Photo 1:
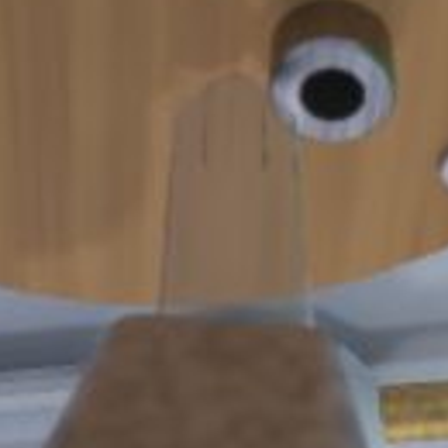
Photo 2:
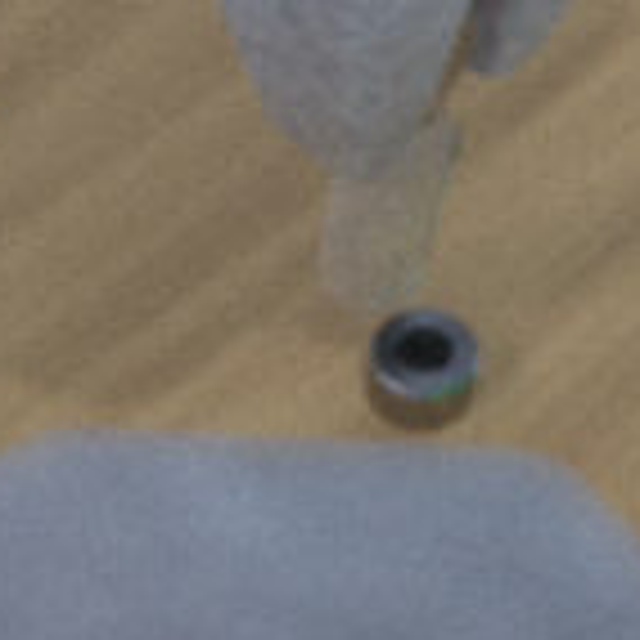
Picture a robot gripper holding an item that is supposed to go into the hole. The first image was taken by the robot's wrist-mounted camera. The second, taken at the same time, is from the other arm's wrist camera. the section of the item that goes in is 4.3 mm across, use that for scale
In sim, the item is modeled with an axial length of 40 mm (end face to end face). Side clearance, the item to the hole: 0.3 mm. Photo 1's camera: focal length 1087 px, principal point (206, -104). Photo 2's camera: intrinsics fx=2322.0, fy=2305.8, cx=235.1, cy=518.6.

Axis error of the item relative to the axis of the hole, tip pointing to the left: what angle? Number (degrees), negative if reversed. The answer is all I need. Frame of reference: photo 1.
4
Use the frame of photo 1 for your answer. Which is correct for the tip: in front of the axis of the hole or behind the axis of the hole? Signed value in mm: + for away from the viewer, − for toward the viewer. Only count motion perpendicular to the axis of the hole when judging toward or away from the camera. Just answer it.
0
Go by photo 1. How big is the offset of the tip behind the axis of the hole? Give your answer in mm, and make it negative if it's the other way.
0
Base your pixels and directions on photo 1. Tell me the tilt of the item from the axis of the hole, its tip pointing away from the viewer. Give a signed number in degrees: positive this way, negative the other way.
0
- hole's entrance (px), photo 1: (332, 94)
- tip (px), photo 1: (234, 91)
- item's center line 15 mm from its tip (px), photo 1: (234, 240)
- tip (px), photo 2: (364, 299)
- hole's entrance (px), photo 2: (425, 350)
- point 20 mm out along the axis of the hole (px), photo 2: (451, 208)
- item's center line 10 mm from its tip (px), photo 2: (379, 234)
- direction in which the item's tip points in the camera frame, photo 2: [-0.08, 0.45, 0.89]
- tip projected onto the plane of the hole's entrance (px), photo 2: (364, 300)
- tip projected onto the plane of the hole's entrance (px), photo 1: (234, 88)
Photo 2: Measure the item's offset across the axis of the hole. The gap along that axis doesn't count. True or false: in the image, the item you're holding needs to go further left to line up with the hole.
False
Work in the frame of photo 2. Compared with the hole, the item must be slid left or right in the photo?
Right
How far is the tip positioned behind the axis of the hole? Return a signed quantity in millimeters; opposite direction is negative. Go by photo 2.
4
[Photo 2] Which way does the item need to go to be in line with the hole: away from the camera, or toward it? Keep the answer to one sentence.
It needs to go toward the camera.
